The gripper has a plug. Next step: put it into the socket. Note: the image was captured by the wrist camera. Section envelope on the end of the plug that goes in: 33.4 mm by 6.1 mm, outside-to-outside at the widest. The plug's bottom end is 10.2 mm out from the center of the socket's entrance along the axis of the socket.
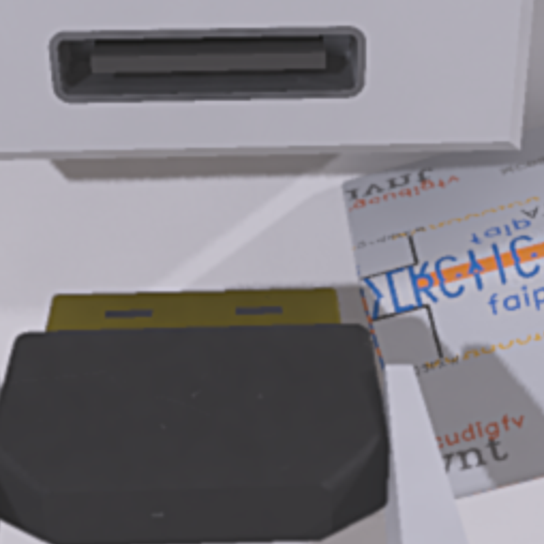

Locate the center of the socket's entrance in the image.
(208, 65)

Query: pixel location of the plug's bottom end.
(195, 312)

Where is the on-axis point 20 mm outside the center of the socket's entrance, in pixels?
(206, 132)

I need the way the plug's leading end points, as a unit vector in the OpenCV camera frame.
[-0.04, -0.55, 0.83]

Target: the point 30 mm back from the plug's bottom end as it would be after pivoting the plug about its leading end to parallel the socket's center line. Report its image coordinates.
(190, 460)

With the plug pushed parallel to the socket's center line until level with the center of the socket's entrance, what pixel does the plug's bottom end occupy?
(197, 271)

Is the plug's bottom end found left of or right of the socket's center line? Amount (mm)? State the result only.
left, 1 mm

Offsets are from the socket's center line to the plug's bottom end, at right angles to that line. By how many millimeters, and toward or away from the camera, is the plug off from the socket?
26 mm away from the camera.

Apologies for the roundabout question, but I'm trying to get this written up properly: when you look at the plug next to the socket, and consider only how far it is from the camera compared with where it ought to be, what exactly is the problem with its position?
It's too far from the camera
